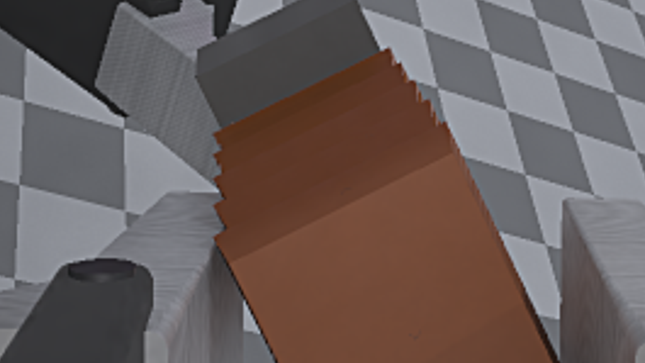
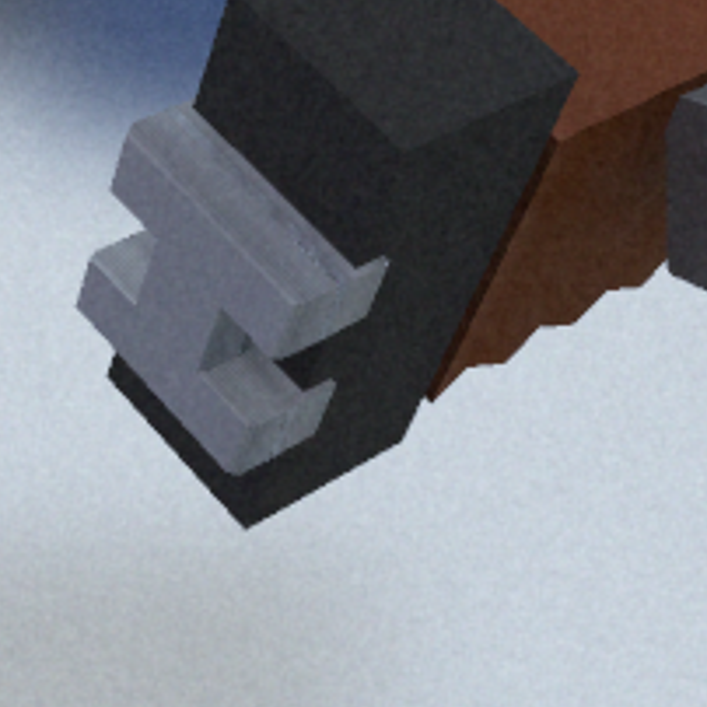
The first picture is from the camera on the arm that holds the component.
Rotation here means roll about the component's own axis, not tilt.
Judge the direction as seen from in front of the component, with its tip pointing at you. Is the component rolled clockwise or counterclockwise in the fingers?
Clockwise
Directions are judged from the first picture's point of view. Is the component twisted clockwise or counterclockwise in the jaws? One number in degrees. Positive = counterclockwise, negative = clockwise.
26
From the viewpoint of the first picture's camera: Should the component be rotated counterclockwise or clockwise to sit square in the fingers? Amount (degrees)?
Clockwise, 26°
